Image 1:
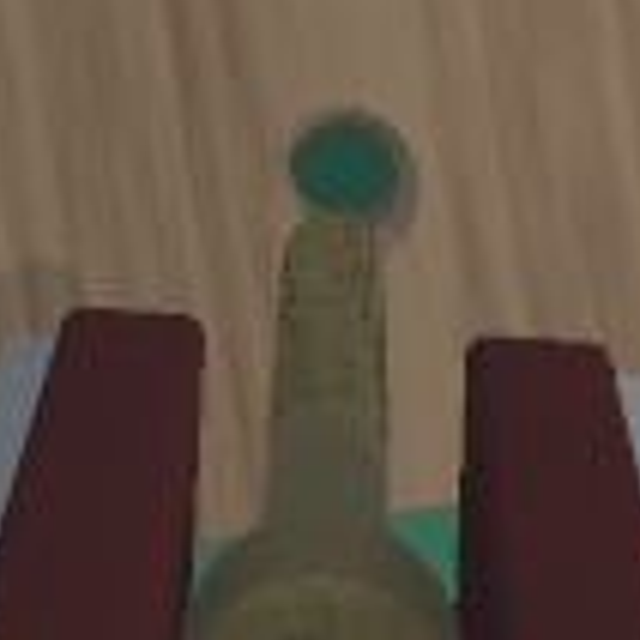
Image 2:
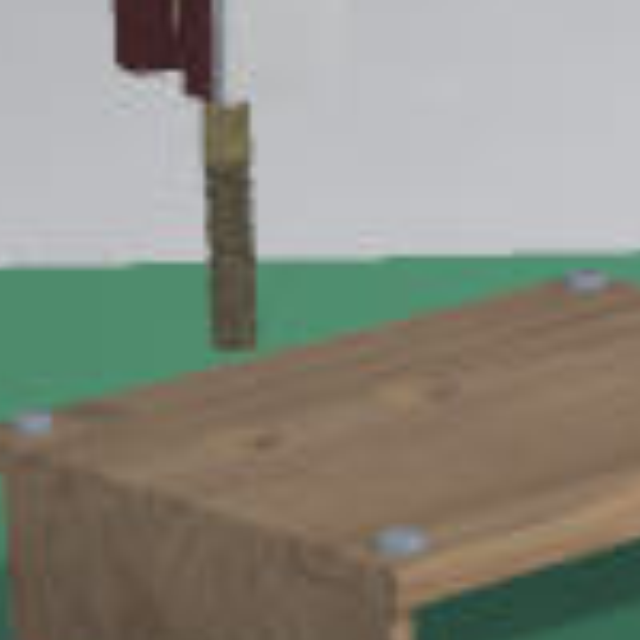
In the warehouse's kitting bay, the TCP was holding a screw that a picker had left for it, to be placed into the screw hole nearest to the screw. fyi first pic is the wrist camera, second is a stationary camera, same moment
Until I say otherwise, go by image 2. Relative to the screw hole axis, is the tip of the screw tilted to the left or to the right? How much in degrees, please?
0.0°
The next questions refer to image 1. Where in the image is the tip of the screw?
(333, 261)
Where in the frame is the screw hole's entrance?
(342, 186)
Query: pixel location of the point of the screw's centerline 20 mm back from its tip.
(328, 428)
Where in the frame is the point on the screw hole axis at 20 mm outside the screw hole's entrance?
(339, 326)
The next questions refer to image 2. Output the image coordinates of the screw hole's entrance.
(240, 438)
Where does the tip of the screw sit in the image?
(234, 347)
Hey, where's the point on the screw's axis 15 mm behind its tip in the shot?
(229, 224)
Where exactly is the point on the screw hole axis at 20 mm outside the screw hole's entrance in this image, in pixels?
(234, 276)
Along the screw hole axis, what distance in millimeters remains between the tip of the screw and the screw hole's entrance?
11.3 mm
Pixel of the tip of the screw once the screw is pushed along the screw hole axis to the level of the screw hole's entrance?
(238, 438)
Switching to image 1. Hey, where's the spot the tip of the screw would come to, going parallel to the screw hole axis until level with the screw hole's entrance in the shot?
(335, 187)
